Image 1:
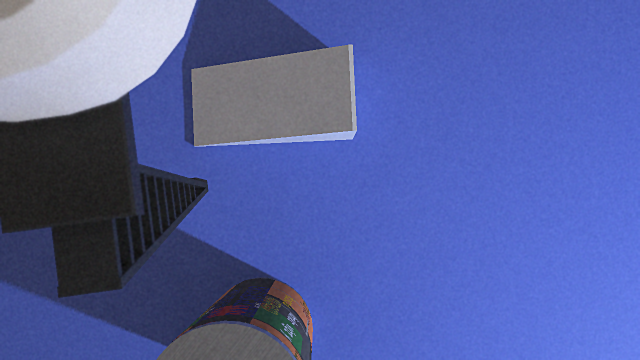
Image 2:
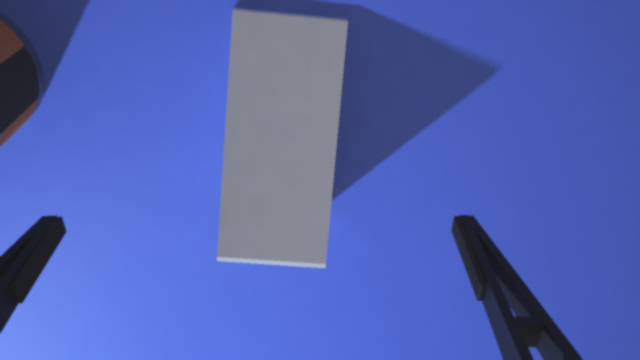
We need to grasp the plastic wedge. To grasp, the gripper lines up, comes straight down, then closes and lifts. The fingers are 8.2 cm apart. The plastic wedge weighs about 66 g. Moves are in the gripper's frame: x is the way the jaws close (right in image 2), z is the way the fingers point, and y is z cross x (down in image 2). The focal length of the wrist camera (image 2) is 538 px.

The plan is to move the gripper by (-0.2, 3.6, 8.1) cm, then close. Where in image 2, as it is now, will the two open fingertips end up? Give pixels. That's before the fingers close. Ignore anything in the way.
(164, 170) and (384, 170)

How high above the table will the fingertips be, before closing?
2.1 cm

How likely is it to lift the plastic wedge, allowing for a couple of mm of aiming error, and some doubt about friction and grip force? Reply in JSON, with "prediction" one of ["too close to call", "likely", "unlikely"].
{"prediction": "likely"}

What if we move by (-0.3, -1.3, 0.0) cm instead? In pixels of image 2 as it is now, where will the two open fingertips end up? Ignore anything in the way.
(35, 172) and (447, 173)

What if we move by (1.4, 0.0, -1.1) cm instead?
(115, 256) and (533, 255)

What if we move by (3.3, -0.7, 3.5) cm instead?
(238, 122) and (550, 123)
